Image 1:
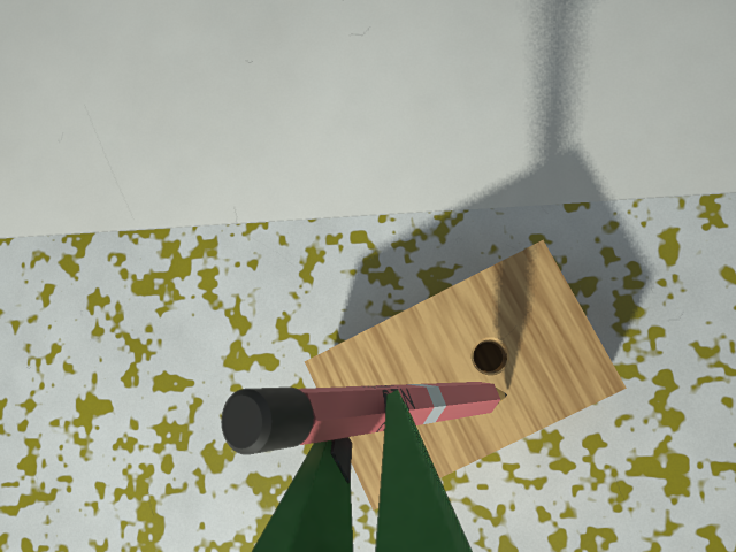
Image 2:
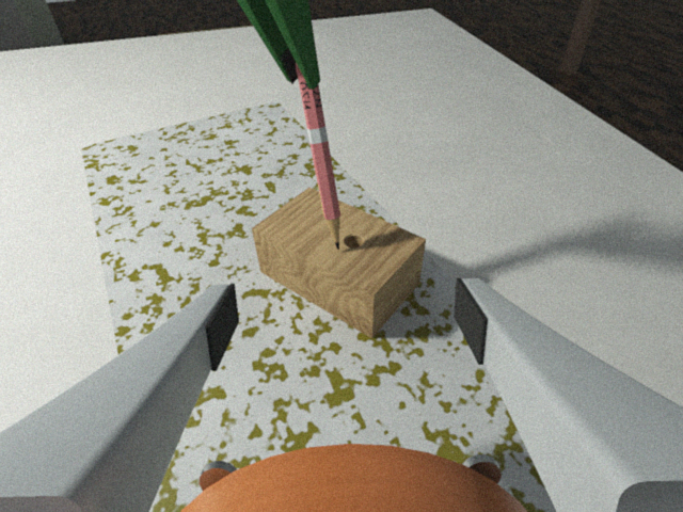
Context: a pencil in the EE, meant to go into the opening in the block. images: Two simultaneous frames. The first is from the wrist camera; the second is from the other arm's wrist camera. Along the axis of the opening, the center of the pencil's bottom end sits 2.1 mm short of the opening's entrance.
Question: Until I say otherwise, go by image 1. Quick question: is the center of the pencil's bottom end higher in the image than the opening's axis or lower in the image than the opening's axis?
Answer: lower
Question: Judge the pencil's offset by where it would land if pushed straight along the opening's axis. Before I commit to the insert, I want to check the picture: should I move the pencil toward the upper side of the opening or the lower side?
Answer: Move it toward the upper side in the picture.
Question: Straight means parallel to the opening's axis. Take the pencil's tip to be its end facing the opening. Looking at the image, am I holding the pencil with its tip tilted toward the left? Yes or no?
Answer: No
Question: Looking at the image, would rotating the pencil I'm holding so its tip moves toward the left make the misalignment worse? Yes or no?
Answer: No
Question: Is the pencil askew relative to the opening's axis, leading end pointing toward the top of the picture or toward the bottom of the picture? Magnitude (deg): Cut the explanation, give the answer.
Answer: down, 0.9 deg
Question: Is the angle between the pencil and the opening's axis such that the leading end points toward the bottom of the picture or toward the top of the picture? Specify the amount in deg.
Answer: down, 0.9 deg
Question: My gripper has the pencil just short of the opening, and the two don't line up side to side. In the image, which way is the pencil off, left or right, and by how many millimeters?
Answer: Right, 5 mm
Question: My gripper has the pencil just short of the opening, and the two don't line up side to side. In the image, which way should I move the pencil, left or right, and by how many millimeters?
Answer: Left, 5 mm
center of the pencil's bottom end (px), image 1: x=505, y=394
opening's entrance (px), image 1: x=490, y=356
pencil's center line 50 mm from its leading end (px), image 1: x=446, y=400
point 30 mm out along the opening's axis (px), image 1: x=492, y=355
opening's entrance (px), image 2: x=353, y=240
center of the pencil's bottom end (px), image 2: x=338, y=249
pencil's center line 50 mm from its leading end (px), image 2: x=323, y=164
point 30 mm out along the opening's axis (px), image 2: x=353, y=200
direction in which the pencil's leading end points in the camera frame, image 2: [0.15, 0.90, 0.42]
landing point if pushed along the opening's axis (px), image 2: x=338, y=252
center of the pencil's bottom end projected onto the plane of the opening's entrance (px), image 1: x=505, y=394
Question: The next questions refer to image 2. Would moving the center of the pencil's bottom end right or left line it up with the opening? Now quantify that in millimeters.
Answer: right, 9 mm
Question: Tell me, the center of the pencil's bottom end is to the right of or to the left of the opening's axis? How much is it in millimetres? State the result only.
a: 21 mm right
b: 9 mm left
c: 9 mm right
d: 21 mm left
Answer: b
